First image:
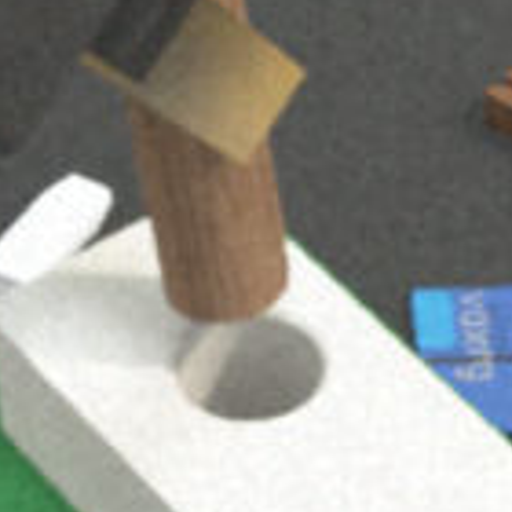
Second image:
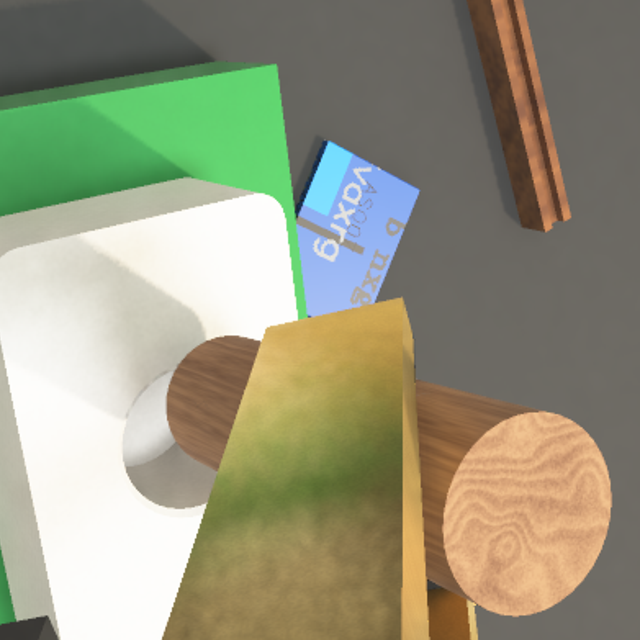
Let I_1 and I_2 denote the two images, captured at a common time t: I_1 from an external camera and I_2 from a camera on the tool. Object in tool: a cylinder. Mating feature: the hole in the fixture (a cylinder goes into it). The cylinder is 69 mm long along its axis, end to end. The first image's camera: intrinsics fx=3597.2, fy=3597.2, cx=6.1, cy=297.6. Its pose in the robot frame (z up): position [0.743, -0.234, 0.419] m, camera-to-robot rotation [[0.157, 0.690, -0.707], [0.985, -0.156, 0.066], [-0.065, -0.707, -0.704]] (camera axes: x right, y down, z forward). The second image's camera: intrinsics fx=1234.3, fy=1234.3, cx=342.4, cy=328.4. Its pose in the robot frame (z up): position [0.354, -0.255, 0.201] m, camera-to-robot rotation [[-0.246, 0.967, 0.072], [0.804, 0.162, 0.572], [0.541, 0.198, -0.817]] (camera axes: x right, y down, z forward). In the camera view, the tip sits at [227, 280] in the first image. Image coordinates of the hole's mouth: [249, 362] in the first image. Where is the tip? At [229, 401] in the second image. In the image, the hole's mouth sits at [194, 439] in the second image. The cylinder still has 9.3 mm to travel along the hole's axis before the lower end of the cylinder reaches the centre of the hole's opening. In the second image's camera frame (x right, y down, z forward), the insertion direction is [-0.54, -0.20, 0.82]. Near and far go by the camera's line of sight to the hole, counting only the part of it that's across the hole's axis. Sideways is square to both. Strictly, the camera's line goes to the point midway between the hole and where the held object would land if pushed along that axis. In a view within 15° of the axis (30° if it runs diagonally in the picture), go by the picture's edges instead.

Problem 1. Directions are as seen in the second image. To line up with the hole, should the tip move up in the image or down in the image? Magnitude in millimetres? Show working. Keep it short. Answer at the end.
Tip at [229, 401], hole at [194, 439]
Gap along the axis ≈ 9.3 mm
Pushed straight in, it lands at [199, 385]
Its miss has a component of 48.9 px up in the image
Scale that way ≈ 6.92 px/mm
Offset = 48.9 / 6.92 = 7.1 mm
Answer: Down, 7.1 mm

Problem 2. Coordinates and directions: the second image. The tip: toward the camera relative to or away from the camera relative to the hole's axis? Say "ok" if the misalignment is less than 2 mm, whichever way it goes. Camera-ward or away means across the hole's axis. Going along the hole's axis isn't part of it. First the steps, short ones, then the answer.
The second image: tip at [229, 401], hole at [194, 439]
The first image: tip at [227, 280], hole at [249, 362]
Let g be the gap along the axis, d the offset away from the second image's camera, and s the offset downward in the second image
s ≈ -7.1 mm
In the second image it looks 1.3 mm out along the axis: 0.52 g + 0.85 d + 0.03 s = 1.3
In the first image it looks 11.8 mm out along the axis: 0.69 g - 0.1 d - 0.71 s = 11.8
Solving: g = 9.2 mm, d = -3.9 mm
Answer: Toward

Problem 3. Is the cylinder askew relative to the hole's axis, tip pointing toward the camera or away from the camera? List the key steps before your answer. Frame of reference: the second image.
If it were straight, the cylinder would be seen about 32° from end-on
It's seen about 24° from end-on
Its rear end leans 32 - 24 = 8° toward the camera, so its tip points away from the camera
Answer: Away

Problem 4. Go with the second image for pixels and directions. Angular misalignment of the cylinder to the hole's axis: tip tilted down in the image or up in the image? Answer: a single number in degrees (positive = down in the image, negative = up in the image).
3

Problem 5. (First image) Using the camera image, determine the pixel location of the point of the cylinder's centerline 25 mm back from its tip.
[201, 147]

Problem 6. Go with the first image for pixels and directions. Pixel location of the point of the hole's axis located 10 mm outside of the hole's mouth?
[247, 314]

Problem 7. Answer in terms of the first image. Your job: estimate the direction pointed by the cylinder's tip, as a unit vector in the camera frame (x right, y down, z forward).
[0.19, 0.74, 0.64]

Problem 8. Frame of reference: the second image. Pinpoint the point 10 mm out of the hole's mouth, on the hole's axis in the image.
[226, 458]

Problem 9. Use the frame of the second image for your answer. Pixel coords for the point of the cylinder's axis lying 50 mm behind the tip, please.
[417, 472]

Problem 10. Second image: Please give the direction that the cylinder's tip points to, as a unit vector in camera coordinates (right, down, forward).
[-0.47, -0.09, 0.88]

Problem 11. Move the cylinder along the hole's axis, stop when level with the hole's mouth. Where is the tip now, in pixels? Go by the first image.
[228, 326]

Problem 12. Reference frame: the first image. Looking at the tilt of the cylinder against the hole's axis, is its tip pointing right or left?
Right

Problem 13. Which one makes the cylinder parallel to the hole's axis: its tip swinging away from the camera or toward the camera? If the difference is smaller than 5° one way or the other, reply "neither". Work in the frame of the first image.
neither

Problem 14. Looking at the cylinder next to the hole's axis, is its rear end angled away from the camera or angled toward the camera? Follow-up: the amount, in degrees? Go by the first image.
Away, 4°

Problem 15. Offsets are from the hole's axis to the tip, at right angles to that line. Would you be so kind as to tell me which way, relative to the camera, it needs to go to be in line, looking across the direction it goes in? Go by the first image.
Toward the camera

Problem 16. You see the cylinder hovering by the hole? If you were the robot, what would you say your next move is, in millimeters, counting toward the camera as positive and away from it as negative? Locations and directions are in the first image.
+7.5 mm
